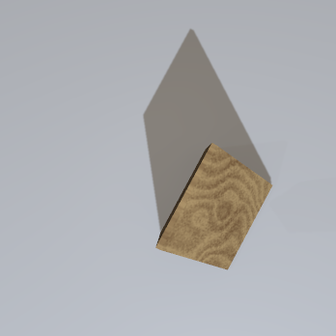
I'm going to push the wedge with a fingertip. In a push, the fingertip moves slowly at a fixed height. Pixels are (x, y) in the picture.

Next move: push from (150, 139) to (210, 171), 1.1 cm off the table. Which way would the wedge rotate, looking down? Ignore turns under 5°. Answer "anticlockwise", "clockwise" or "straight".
clockwise
